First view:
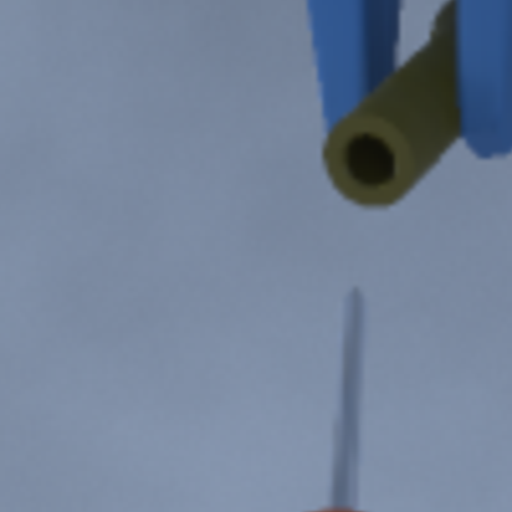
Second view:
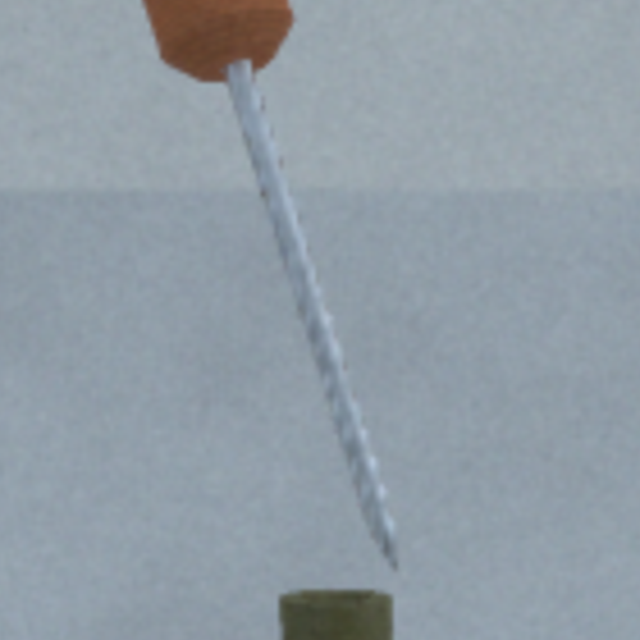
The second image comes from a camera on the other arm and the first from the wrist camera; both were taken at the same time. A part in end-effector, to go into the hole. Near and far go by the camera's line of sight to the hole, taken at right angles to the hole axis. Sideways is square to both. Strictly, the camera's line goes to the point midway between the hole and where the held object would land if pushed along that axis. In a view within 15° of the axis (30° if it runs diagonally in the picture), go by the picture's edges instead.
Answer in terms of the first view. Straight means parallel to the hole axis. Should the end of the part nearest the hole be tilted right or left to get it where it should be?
right
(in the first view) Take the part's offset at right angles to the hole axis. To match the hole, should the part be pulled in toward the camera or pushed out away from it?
Pulled in
